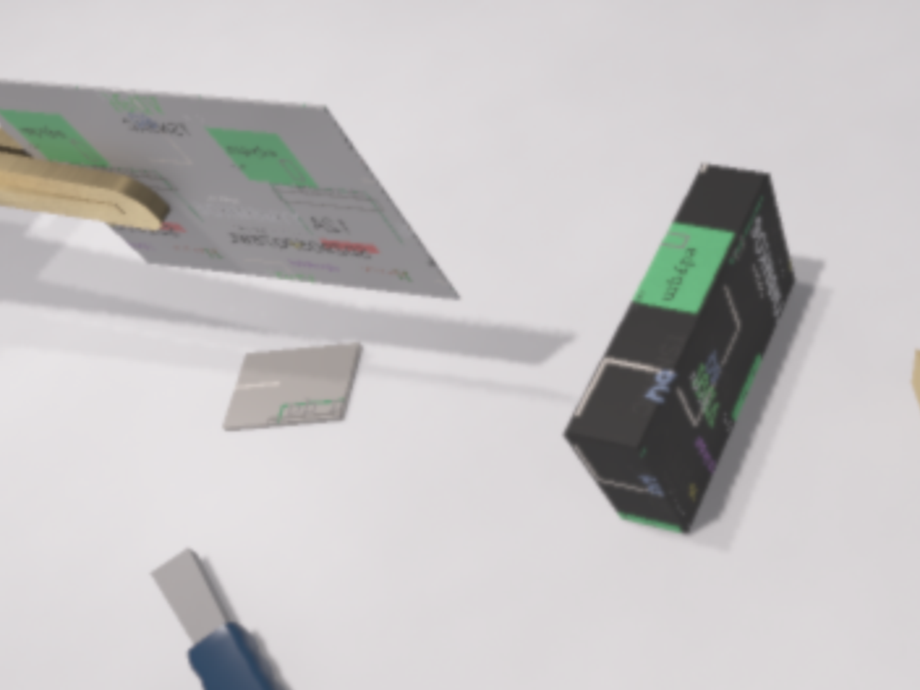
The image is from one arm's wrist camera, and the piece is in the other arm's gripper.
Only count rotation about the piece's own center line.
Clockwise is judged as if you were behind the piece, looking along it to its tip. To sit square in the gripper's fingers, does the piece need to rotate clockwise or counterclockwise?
clockwise

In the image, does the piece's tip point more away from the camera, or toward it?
toward

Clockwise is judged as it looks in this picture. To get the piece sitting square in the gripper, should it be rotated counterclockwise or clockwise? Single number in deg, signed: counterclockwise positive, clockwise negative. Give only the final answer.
2
